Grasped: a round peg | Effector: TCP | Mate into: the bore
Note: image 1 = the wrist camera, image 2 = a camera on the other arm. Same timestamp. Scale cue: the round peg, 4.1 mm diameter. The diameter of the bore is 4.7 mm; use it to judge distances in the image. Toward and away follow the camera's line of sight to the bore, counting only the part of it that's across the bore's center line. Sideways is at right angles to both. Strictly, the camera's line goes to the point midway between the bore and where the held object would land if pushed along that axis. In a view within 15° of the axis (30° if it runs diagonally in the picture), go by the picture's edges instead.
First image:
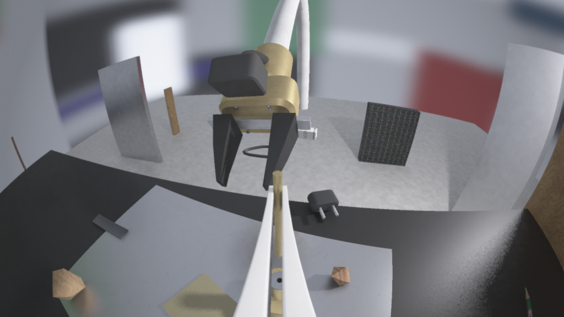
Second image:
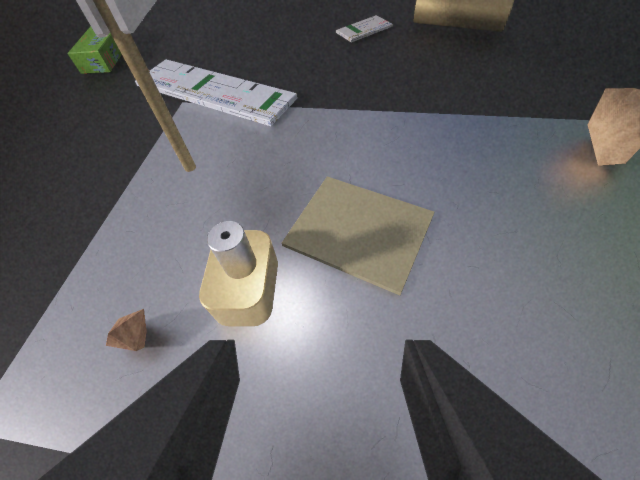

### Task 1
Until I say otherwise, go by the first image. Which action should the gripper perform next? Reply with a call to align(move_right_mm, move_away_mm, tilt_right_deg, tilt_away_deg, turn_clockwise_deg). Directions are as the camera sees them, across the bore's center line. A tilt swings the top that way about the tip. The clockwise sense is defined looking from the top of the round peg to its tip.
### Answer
align(0.0, -0.1, 0, 0, 0)
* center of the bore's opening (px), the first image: (279, 280)
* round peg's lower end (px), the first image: (278, 254)
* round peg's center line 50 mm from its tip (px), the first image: (277, 197)
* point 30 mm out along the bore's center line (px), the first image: (279, 263)
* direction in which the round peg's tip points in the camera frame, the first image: [0.00, 0.85, 0.52]
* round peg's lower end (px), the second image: (190, 167)
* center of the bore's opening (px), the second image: (225, 235)
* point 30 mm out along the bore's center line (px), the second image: (201, 190)
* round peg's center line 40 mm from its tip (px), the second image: (128, 48)
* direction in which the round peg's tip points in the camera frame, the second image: [0.06, 0.56, 0.83]
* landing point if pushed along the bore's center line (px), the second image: (225, 235)
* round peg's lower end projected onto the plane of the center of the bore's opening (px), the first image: (279, 280)
